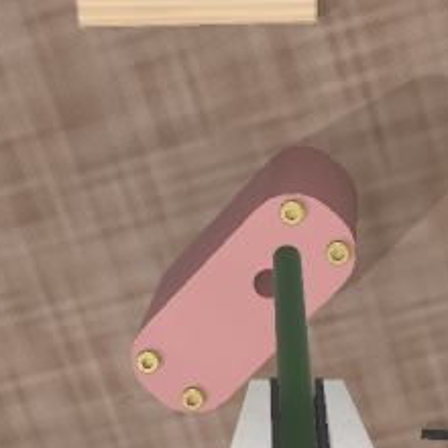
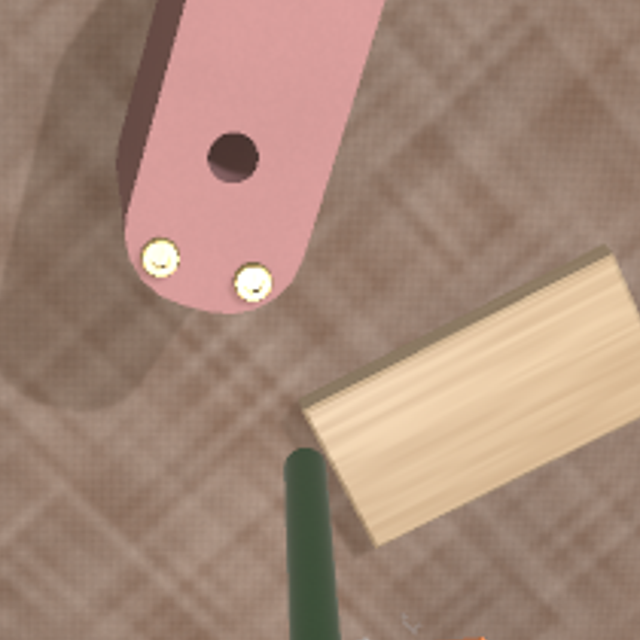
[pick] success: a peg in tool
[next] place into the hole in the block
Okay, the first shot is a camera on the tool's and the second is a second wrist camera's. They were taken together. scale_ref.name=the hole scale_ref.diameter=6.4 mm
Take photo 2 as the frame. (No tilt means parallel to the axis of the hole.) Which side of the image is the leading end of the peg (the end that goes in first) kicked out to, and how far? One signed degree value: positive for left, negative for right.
-5°
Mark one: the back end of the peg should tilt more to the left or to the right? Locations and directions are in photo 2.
right
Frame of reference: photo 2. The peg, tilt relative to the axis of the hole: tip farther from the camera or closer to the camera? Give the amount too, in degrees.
Farther, 2 degrees
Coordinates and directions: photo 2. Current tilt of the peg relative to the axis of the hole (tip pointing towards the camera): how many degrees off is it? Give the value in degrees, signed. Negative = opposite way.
-2
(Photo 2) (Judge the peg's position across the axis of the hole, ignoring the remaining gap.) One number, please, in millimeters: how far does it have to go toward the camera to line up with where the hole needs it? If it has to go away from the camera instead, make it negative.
+22.8 mm
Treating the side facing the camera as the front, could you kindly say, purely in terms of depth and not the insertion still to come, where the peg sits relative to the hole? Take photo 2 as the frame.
Behind it
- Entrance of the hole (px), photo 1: (269, 283)
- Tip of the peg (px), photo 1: (286, 258)
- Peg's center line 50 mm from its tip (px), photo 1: (295, 403)
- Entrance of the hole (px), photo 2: (233, 158)
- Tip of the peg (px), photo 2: (305, 467)
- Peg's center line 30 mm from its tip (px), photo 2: (311, 584)
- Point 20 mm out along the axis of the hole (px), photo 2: (247, 199)
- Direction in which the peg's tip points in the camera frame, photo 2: [0.00, -0.43, 0.90]
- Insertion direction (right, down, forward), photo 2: [-0.09, -0.43, 0.90]
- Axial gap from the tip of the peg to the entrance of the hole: 47.4 mm
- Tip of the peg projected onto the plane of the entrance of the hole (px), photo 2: (263, 330)
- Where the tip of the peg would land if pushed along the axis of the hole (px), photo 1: (300, 179)
